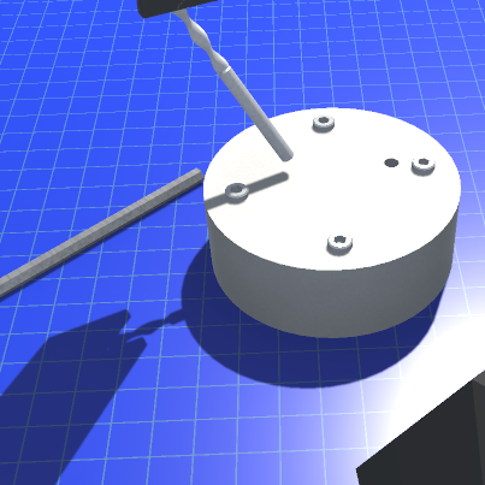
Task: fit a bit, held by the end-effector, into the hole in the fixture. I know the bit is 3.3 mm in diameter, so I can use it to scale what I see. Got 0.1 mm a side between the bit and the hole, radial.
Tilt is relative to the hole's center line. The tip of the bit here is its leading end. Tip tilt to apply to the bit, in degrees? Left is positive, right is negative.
+31°

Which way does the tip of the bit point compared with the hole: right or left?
Right

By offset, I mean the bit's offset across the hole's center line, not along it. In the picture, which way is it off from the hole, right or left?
left

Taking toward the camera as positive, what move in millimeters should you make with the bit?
-2.7 mm

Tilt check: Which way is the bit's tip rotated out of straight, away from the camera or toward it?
The tip is rotated 6° toward the camera.

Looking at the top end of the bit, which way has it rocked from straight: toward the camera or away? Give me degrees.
Away from the camera, 6°
